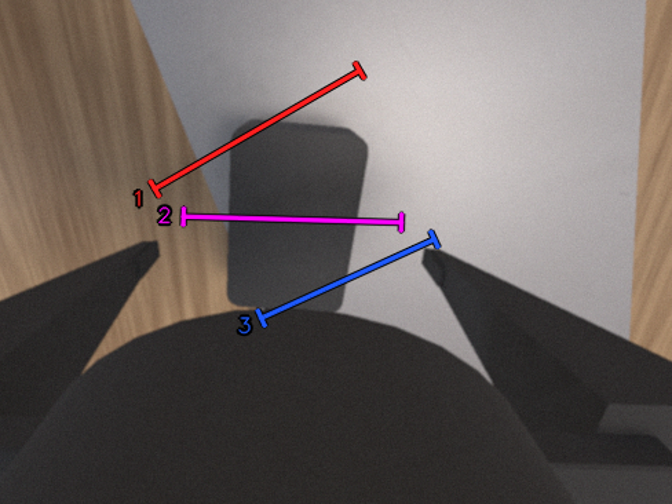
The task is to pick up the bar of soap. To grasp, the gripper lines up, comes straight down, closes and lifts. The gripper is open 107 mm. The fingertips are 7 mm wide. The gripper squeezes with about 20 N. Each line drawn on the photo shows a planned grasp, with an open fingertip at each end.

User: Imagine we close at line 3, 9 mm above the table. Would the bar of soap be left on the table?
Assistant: Yes.
